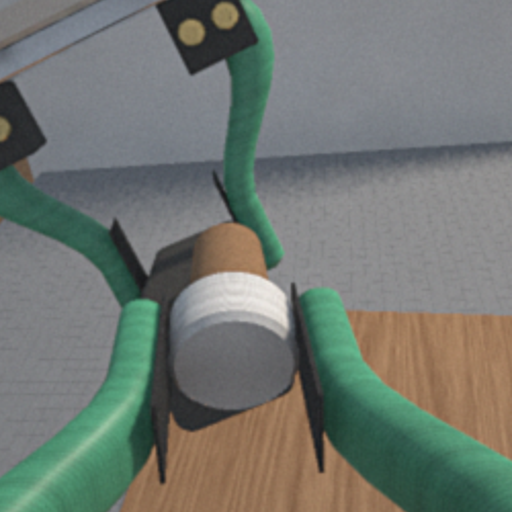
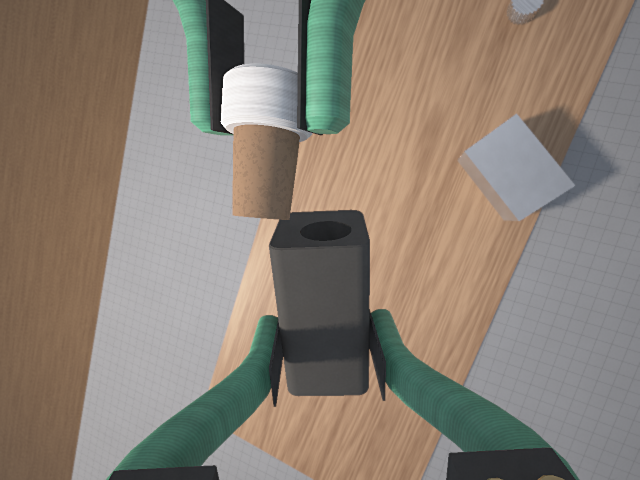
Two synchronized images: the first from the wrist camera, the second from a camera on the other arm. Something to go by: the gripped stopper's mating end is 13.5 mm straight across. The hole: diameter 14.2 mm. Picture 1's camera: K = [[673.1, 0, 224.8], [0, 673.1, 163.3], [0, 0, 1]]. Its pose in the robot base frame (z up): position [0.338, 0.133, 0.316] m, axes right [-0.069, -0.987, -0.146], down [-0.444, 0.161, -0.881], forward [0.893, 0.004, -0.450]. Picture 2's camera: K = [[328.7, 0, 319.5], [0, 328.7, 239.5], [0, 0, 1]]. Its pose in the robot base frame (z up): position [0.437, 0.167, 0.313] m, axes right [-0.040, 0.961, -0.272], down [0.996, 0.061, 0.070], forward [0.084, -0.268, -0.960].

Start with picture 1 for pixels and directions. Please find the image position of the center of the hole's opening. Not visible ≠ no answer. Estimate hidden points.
(200,343)
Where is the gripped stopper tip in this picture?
(227,251)
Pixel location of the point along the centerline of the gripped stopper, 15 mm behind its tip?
(230,306)
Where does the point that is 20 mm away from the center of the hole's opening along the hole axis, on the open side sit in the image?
(198,388)
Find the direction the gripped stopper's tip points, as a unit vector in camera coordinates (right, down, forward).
[-0.03, -0.47, 0.88]
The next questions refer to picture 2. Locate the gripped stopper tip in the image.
(261,217)
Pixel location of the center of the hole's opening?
(325,230)
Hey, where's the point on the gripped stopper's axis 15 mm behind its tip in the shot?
(266,146)
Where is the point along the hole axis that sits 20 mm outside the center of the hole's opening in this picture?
(322,156)
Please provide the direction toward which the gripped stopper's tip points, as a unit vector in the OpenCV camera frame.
[-0.08, 0.99, 0.08]
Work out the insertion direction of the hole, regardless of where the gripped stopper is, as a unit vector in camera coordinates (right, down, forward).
[0.06, 0.91, 0.41]
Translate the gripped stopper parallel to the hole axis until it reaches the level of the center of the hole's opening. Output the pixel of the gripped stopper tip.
(267,261)
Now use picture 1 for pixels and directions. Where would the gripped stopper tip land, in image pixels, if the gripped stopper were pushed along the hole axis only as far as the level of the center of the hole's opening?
(226,237)
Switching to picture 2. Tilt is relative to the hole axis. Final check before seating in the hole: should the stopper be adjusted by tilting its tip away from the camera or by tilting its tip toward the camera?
It should be adjusted by tilting its tip 19° away from the camera.
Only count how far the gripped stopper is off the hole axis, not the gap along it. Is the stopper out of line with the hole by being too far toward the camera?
Yes
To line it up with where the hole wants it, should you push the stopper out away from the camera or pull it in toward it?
Push out
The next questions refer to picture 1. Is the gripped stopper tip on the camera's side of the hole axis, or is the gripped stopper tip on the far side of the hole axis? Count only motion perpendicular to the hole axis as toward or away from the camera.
Camera's side
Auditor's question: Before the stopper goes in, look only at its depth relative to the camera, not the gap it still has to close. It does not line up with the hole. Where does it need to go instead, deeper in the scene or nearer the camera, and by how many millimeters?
Deeper in the scene, 21.3 mm
